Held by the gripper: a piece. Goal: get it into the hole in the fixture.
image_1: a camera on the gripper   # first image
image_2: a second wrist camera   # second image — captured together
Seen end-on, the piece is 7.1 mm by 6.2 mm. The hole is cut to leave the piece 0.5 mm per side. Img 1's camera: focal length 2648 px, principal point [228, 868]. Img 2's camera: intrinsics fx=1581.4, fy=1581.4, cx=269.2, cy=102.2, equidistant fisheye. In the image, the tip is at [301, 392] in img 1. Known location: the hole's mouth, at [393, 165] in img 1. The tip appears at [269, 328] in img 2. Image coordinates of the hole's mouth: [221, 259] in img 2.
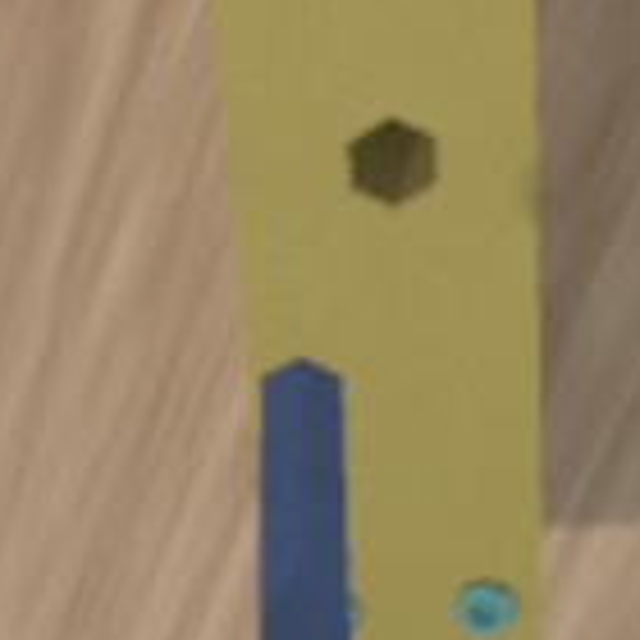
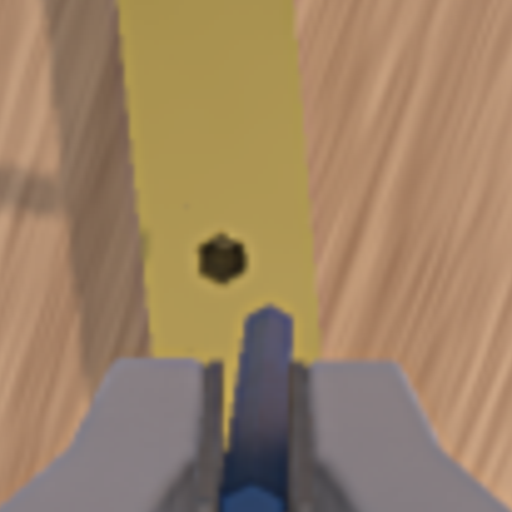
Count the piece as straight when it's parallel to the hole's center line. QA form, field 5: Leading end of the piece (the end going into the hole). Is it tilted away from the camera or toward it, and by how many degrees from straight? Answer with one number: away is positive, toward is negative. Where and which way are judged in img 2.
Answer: 3°
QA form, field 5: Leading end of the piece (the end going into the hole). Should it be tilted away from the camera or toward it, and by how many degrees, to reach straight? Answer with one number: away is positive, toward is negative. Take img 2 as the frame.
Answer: -3°
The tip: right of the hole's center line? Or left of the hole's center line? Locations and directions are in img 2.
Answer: Right
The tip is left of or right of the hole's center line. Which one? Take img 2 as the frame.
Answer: Right
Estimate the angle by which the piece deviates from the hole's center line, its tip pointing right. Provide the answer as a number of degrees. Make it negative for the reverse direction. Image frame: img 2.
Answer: +2
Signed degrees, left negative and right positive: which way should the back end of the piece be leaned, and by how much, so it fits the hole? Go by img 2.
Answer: +2°
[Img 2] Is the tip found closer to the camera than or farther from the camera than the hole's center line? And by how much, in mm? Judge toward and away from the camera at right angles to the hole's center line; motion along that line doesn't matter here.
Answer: 1 mm closer
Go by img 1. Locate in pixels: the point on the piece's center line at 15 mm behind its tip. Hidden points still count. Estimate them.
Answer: [302, 516]
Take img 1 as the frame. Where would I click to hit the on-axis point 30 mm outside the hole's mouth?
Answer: [395, 351]
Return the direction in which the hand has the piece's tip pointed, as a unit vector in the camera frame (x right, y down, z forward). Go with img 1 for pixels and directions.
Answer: [0.01, -0.71, 0.70]
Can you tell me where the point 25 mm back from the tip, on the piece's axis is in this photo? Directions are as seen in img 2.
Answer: [264, 383]
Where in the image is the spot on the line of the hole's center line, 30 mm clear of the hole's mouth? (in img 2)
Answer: [216, 320]
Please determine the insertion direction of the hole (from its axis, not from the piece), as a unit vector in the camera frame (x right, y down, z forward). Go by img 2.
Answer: [-0.01, -0.17, 0.98]
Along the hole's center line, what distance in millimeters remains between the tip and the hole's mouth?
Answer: 35 mm
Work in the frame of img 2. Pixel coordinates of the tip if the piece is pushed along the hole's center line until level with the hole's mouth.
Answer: [268, 256]
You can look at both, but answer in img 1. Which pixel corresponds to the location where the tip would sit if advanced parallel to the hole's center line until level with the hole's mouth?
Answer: [309, 169]
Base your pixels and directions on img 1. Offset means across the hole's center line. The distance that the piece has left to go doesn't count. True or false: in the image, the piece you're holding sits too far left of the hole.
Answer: True
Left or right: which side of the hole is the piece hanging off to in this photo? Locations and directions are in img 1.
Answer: left
